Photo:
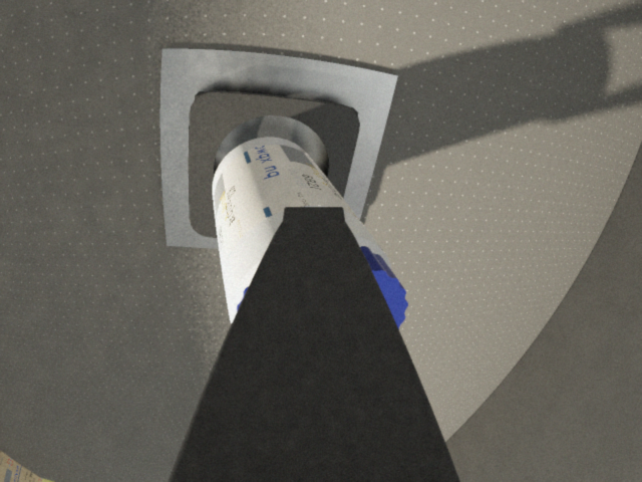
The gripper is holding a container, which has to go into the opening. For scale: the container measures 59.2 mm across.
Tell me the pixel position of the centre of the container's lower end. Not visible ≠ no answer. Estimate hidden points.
[265, 186]
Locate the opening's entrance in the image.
[271, 172]
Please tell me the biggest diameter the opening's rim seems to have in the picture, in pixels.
116
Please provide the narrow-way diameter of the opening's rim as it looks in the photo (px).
105
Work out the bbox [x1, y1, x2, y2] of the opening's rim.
[213, 115, 329, 221]
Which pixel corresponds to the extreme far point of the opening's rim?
[273, 221]
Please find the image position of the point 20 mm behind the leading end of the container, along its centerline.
[272, 203]
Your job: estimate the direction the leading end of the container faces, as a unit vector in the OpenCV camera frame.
[-0.30, -0.57, 0.77]
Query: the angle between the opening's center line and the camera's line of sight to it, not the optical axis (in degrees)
25
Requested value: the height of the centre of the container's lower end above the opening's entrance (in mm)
6.7
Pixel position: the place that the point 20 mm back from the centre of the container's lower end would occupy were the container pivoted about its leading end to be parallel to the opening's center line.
[265, 204]
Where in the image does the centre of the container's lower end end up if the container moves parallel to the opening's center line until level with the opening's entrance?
[265, 181]
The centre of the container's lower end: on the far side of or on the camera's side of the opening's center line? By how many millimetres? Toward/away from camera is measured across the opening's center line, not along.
5.5 mm to the far side
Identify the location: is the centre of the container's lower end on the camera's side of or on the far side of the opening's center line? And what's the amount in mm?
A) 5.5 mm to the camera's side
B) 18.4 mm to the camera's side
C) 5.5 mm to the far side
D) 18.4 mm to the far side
C
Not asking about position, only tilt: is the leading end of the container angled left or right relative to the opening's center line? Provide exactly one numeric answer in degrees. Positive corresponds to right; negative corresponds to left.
-10
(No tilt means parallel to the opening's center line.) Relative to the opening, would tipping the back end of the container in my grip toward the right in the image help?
No
